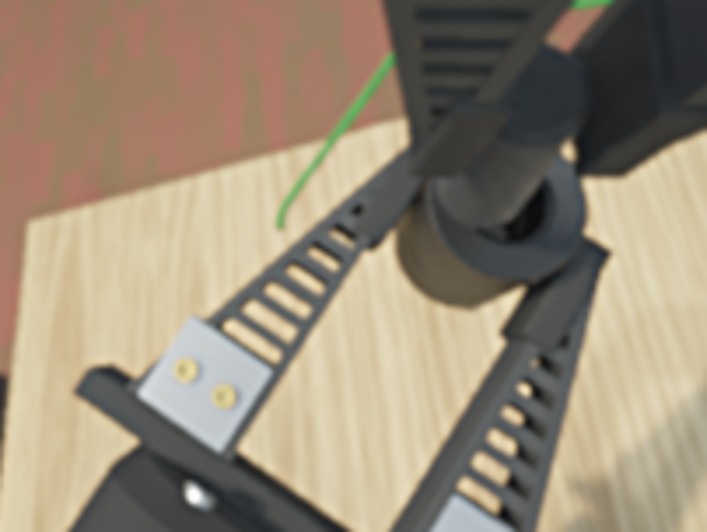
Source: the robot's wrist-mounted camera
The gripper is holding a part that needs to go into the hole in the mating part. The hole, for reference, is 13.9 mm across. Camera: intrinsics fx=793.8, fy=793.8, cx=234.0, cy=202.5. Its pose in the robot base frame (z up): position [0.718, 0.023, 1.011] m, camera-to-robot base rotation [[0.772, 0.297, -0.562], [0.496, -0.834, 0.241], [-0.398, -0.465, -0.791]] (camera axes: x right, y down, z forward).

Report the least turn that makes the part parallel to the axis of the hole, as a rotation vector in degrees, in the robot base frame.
[-4, 7, 2]
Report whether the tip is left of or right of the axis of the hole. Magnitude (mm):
left, 7 mm
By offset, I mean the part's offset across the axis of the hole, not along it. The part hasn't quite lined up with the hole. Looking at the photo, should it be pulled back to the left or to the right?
It should be pulled back to the right.
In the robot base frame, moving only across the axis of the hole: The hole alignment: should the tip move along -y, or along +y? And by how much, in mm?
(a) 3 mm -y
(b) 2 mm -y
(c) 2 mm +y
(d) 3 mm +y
d
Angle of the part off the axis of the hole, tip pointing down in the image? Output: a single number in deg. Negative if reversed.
0
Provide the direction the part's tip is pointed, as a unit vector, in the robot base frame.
[-0.35, 0.07, -0.93]
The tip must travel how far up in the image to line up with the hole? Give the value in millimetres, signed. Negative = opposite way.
0
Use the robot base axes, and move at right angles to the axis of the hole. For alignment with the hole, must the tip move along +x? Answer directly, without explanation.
yes
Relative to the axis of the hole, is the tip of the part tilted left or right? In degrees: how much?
right, 8°
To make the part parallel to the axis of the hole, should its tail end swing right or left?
right
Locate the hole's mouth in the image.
(509, 200)
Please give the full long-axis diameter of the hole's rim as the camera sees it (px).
85 px
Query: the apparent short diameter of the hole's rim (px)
76 px
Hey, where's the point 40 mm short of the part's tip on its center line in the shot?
(532, 88)
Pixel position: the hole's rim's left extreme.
(468, 200)
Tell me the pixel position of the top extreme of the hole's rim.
(505, 162)
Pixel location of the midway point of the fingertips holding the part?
(511, 115)
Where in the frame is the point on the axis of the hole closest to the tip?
(522, 189)
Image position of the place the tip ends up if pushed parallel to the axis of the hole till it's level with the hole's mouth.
(468, 200)
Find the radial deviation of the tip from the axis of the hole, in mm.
7 mm
